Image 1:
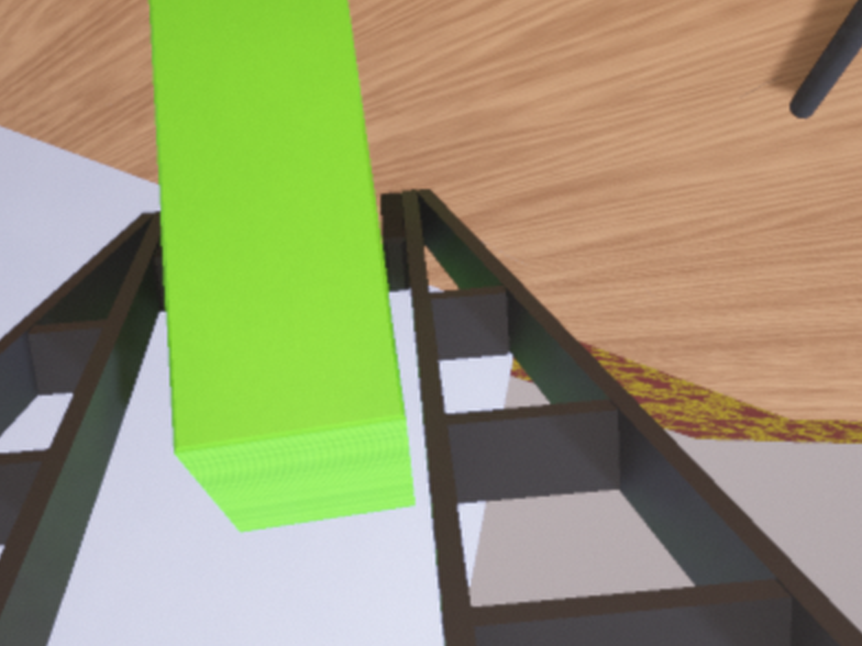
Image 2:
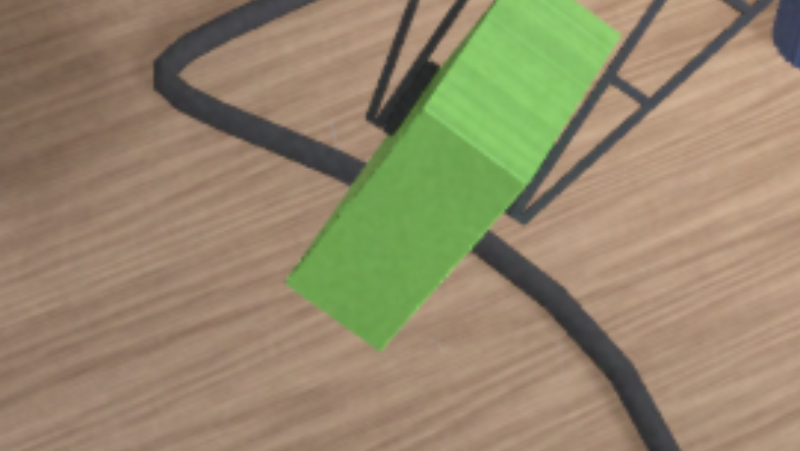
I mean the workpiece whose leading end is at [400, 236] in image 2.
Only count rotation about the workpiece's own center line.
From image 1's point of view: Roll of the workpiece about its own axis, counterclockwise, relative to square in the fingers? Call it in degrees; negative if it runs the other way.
3
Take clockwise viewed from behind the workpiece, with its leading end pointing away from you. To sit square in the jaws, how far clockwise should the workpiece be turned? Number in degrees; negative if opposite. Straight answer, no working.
3
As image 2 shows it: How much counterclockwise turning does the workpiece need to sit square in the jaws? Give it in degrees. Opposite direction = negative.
3
